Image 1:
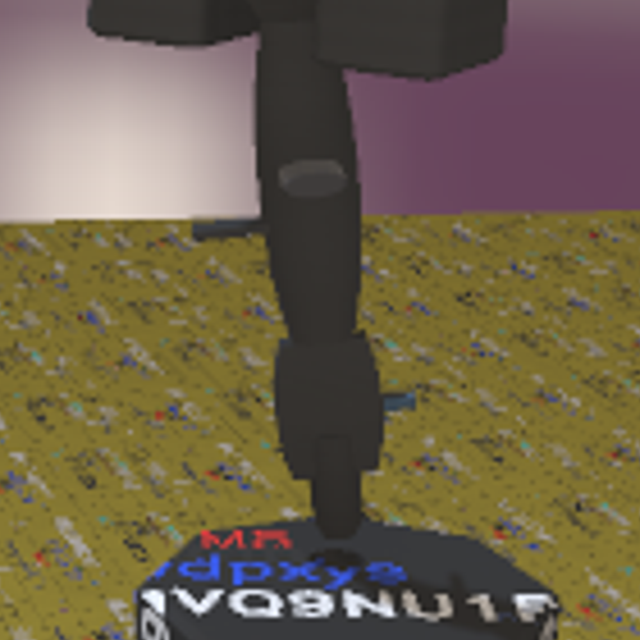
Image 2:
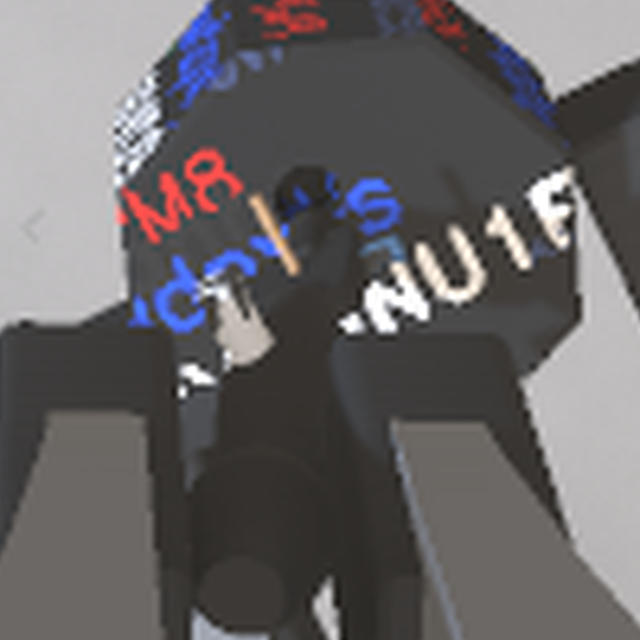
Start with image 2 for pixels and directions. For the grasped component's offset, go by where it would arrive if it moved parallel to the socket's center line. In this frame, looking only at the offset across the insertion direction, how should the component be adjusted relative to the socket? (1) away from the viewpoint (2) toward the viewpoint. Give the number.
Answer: 2
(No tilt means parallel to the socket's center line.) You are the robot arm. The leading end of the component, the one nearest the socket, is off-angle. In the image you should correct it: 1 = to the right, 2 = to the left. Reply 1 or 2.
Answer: 2
